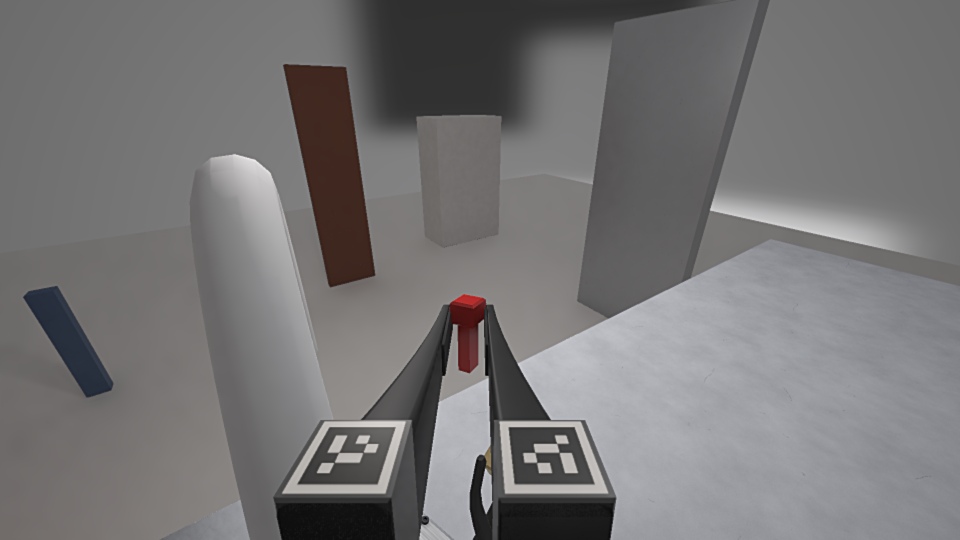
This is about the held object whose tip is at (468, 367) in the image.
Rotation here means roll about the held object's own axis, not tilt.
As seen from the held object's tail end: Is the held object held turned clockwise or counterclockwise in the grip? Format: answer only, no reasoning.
Clockwise
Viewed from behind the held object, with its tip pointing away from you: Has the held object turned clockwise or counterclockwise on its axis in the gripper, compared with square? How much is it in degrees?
Clockwise, 28 degrees
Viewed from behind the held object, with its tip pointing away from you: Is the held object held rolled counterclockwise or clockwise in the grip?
Clockwise
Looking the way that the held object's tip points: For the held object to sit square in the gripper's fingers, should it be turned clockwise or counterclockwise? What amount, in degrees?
Counterclockwise, 28 degrees
